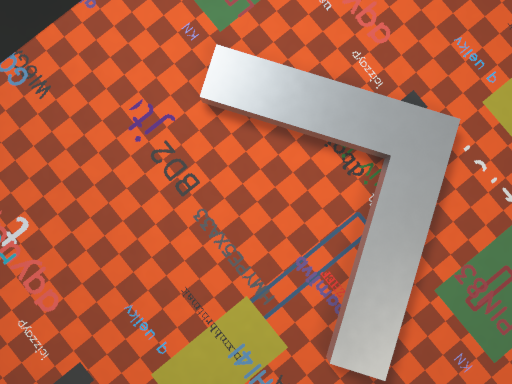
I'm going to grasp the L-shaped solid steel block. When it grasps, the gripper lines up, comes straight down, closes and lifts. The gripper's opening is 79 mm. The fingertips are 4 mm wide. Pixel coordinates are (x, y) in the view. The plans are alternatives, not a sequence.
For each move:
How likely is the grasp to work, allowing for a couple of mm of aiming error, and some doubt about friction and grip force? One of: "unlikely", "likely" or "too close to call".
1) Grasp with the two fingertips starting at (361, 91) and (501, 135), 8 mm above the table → unlikely
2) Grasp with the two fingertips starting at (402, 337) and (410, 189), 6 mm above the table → unlikely
